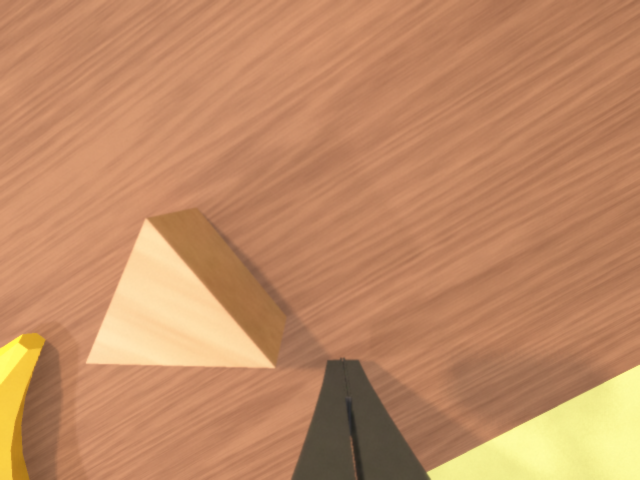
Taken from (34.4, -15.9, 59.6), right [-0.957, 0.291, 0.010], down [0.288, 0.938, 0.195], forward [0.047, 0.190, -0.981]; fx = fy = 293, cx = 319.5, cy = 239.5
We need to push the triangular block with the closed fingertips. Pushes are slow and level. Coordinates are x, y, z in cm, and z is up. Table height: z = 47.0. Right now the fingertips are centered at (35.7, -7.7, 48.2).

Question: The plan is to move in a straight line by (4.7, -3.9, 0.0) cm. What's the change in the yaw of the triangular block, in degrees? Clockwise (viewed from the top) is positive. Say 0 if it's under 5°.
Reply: 0

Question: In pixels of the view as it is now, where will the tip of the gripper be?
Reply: (209, 325)

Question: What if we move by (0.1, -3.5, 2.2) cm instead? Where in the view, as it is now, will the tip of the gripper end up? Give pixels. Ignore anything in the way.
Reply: (317, 329)

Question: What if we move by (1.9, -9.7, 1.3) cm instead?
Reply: (211, 165)

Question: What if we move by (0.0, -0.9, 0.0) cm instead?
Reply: (336, 356)
